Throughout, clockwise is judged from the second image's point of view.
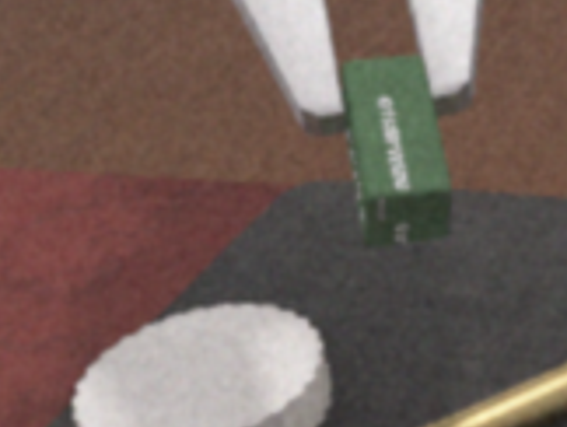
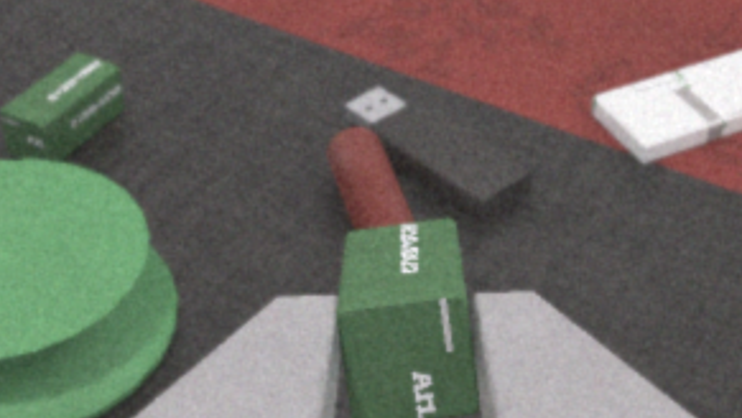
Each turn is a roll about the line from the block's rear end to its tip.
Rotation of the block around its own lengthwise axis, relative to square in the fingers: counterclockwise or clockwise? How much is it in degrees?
7° counterclockwise
